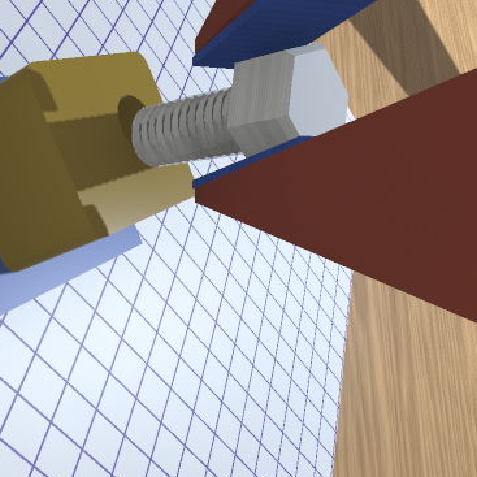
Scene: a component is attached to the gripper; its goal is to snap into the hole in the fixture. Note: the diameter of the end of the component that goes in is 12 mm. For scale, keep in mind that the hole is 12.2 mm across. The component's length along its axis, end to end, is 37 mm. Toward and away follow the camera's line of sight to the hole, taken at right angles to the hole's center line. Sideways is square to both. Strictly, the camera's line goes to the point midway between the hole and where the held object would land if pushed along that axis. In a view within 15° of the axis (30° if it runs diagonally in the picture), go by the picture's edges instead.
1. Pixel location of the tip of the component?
(151, 137)

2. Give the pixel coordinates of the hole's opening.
(138, 124)

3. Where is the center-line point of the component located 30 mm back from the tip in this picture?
(281, 111)

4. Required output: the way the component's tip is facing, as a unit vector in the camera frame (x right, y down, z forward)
[-0.71, 0.00, 0.71]

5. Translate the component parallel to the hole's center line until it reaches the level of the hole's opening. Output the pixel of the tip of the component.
(144, 140)

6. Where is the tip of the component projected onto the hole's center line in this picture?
(145, 121)

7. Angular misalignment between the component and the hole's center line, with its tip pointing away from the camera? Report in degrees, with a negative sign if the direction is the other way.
13.0

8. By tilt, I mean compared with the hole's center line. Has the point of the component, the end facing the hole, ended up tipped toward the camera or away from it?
Away from it

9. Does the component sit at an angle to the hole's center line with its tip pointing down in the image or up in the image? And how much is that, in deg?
up, 10.4°
